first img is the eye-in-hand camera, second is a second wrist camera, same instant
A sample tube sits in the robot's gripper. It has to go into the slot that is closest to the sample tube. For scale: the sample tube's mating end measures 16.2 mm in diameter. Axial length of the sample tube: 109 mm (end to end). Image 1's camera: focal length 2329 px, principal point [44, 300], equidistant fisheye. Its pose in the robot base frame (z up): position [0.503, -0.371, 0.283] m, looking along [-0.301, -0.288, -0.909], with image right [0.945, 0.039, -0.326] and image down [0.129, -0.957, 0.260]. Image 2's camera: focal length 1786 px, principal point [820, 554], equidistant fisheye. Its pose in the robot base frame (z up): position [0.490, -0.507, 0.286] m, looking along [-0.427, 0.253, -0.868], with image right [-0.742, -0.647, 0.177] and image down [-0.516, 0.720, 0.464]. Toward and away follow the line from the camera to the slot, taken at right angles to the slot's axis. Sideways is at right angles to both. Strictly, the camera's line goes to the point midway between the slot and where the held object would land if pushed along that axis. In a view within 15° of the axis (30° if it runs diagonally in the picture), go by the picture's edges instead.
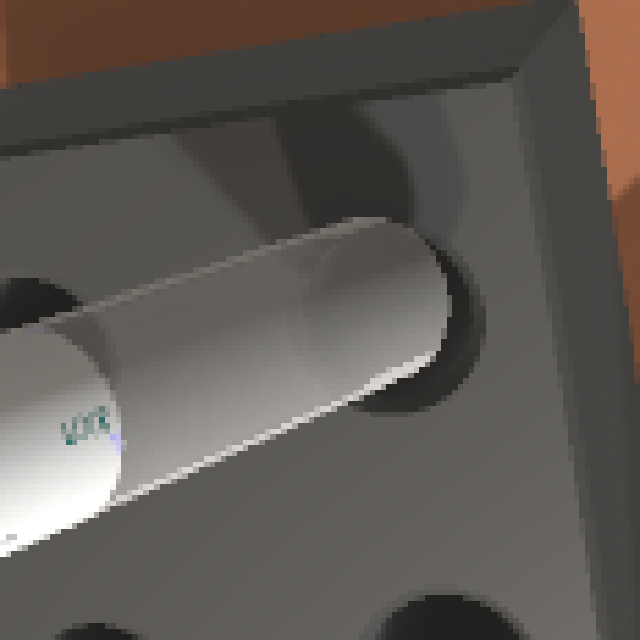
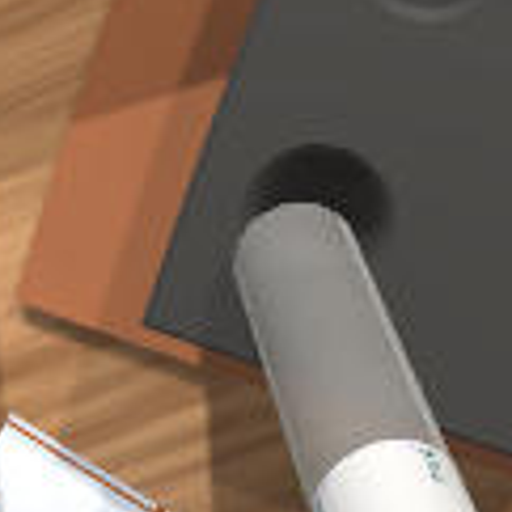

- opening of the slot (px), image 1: [385, 317]
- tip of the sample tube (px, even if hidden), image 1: [382, 296]
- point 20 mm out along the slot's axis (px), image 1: [344, 375]
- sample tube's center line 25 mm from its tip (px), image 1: [241, 350]
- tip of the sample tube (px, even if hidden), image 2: [293, 254]
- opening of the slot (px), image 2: [318, 219]
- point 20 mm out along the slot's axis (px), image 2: [304, 267]
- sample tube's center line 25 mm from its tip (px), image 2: [332, 357]
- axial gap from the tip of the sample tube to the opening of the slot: 5.9 mm
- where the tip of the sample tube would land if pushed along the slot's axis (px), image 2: [298, 240]
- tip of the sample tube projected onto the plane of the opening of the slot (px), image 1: [393, 280]

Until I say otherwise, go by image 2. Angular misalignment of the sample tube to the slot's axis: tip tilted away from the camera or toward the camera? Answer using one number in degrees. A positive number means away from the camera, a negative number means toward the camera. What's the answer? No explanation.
-7

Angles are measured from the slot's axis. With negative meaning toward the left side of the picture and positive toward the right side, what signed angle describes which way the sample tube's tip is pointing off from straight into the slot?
-18°

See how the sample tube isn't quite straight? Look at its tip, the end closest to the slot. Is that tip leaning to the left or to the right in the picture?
Left

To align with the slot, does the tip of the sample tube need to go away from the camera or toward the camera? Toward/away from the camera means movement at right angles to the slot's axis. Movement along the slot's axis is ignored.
toward

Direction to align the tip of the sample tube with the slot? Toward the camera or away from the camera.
toward
